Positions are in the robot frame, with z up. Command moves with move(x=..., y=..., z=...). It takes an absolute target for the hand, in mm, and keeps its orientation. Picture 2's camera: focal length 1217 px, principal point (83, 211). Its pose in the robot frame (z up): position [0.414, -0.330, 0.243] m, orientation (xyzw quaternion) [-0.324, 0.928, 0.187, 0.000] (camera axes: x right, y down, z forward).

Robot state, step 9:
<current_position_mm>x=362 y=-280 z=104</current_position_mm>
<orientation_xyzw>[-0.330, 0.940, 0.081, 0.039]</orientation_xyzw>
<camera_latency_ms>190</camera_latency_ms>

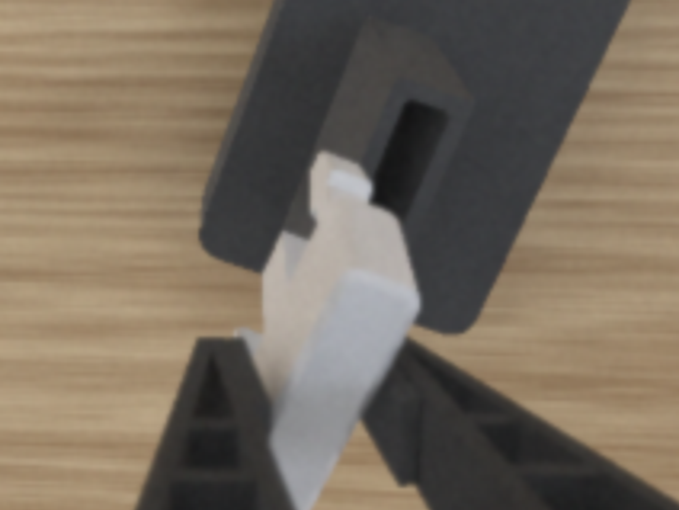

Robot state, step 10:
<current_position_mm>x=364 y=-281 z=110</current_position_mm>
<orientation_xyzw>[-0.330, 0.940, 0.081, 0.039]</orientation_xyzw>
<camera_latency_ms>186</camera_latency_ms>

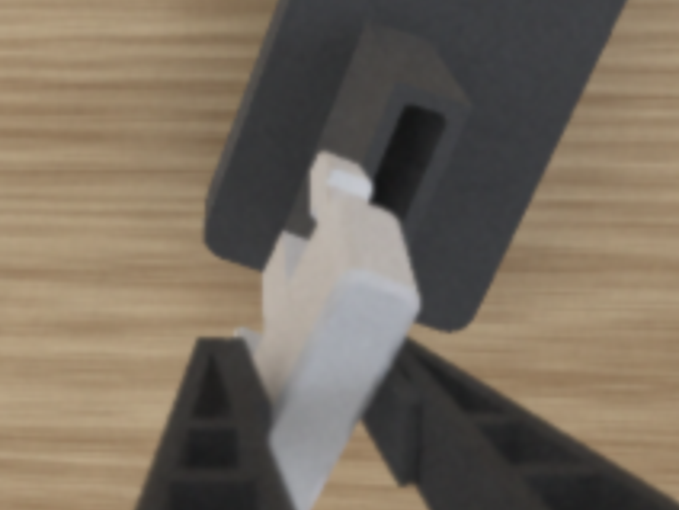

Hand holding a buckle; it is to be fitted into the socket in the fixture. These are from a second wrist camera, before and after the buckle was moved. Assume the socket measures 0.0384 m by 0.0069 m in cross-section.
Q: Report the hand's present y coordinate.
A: -281 mm
